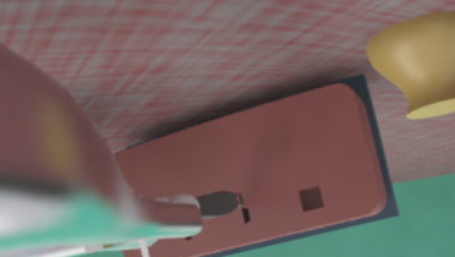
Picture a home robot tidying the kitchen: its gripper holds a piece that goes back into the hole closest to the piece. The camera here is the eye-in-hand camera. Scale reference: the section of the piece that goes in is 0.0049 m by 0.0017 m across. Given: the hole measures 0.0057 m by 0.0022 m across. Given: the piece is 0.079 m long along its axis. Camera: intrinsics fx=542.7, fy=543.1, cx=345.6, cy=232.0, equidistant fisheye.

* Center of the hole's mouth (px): (246, 215)
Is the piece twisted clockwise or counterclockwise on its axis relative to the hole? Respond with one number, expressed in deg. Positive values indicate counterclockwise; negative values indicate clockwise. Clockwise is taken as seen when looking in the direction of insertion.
0
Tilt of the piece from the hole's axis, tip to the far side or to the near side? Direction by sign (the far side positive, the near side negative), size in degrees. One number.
1
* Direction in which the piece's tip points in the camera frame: [0.16, -0.13, 0.98]
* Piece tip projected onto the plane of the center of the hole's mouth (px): (243, 199)
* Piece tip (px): (240, 199)
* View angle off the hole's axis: 21 degrees
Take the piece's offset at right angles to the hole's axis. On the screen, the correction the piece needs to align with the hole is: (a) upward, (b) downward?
(b) downward
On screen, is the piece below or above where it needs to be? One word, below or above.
above
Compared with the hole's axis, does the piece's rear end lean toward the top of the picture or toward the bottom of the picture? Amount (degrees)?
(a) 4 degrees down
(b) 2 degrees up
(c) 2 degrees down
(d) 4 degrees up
a
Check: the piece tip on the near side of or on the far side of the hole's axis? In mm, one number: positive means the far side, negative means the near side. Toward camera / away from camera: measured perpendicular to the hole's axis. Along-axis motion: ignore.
0.8
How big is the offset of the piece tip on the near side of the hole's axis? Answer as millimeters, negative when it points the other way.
-0.8
